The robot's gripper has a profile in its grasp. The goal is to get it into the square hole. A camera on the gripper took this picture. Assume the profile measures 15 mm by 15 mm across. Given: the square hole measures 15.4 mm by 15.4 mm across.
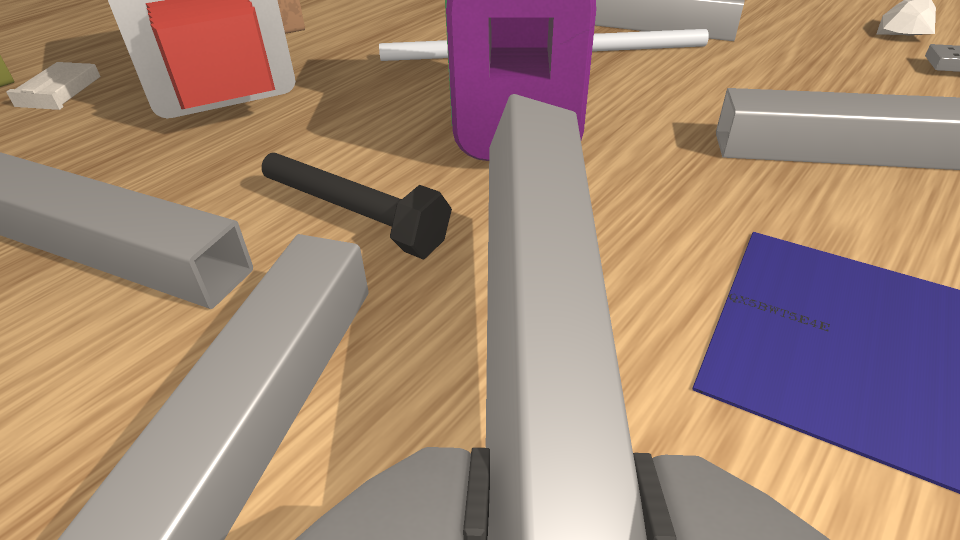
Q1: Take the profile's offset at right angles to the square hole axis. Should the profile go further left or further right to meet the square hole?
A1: left
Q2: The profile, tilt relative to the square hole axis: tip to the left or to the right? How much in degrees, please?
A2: 1 degree left
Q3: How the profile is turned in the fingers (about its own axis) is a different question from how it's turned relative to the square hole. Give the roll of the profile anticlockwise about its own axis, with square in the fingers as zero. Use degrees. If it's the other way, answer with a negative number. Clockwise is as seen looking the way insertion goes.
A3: -19
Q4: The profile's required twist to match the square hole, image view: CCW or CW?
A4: CCW
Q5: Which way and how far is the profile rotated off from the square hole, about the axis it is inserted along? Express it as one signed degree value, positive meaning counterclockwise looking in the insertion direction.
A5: -19°
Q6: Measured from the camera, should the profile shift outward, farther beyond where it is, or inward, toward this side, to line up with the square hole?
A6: Inward
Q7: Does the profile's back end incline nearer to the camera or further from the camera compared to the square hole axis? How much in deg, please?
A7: 3 degrees further
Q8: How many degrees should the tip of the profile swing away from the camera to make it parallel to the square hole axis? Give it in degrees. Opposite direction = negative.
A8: 3
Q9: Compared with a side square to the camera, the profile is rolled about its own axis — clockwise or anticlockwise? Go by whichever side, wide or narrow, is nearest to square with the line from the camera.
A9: Clockwise
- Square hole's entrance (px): (520, 49)
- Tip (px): (531, 132)
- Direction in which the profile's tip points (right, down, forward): [0.02, -0.71, 0.70]
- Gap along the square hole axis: 30 mm
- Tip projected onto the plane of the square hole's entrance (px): (529, 72)
